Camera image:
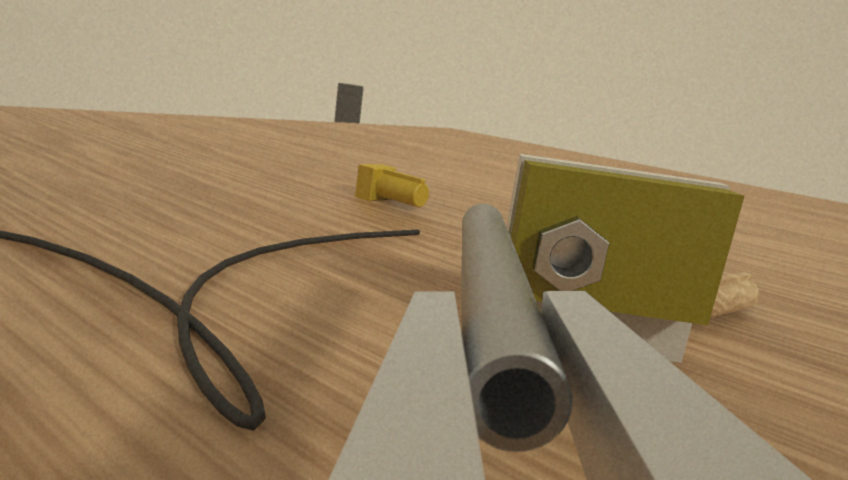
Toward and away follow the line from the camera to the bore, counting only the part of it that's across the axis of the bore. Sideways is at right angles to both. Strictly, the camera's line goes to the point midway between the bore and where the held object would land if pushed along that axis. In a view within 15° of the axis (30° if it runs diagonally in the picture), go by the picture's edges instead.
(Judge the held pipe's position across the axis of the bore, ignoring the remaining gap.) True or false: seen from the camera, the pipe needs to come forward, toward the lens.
False

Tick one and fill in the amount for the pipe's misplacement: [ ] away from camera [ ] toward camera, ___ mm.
Toward camera, 24.8 mm

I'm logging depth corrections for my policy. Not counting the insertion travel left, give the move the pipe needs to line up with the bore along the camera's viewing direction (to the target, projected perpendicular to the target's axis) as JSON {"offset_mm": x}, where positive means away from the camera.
{"offset_mm": 24.8}

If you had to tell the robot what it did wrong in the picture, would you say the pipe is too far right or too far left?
I'd say it's too far left.

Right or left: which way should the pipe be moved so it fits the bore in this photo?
right

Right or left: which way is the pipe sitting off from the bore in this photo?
left

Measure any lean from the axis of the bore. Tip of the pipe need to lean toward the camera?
Yes

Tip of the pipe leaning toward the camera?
No
